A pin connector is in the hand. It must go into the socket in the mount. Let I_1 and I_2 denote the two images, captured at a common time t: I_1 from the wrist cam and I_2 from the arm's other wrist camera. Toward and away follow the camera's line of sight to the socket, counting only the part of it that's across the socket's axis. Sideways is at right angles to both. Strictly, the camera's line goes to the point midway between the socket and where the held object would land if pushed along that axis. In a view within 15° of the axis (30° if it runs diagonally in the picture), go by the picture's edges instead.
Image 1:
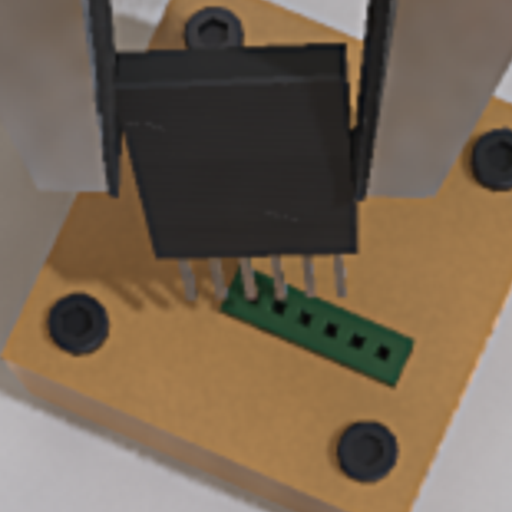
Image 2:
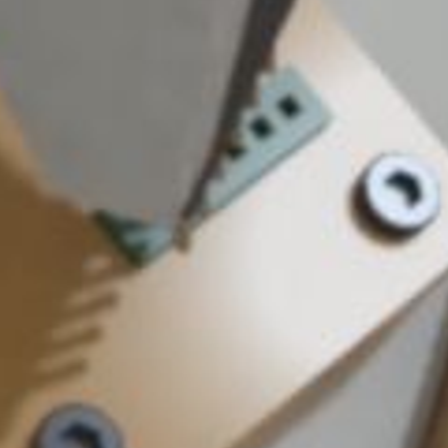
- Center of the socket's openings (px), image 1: (317, 323)
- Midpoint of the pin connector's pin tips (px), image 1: (266, 294)
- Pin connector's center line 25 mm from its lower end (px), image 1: (229, 72)
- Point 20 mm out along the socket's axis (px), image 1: (314, 250)
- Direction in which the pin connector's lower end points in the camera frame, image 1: [0.10, 0.43, 0.90]
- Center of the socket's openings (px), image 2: (219, 159)
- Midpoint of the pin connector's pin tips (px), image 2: (226, 157)
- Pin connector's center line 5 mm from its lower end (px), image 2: (222, 111)
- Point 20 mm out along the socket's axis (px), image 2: (328, 0)
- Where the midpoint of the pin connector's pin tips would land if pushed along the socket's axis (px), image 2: (189, 211)
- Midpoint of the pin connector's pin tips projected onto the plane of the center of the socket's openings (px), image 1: (270, 320)
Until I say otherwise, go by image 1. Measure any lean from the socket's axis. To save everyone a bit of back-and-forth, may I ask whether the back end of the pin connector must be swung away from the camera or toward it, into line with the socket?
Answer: Toward
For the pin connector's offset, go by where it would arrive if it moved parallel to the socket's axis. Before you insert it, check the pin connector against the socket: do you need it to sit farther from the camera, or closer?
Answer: Closer
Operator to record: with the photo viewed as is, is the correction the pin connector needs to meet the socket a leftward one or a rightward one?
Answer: Rightward
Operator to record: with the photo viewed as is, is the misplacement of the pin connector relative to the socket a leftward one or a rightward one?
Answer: Leftward
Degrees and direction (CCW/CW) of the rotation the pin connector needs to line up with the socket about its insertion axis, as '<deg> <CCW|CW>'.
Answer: 23.4 CW
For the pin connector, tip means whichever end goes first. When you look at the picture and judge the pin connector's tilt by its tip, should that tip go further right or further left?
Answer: The tip should go further left.
